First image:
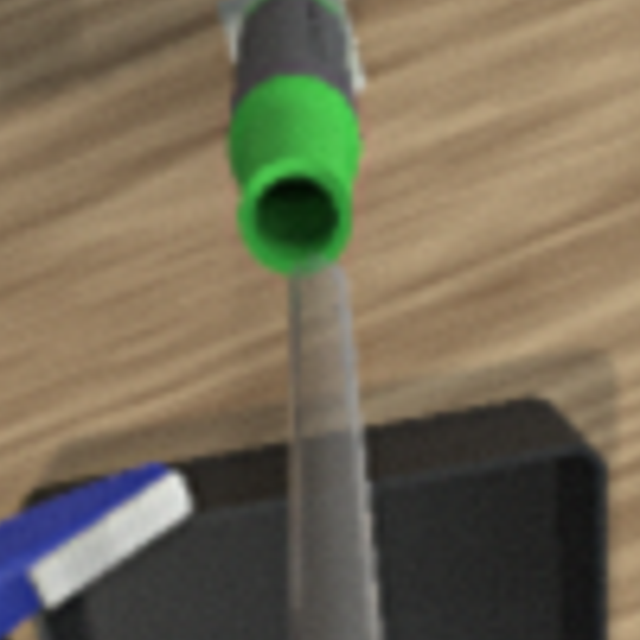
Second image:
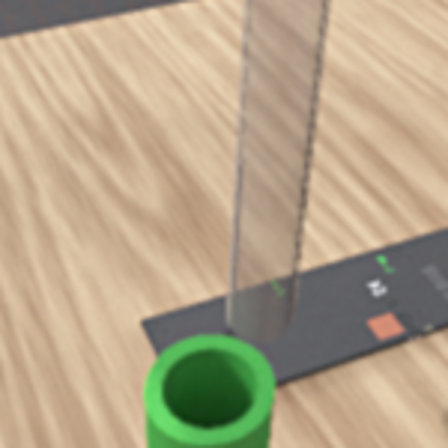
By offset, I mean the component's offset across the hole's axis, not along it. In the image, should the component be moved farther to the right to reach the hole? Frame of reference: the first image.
No

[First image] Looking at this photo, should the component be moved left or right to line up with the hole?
It should be moved left.

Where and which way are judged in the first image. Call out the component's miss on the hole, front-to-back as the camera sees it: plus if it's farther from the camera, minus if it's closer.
+6.9 mm

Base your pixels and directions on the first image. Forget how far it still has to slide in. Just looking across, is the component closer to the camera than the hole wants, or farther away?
farther away

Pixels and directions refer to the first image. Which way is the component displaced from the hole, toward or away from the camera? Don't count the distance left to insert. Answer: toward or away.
away
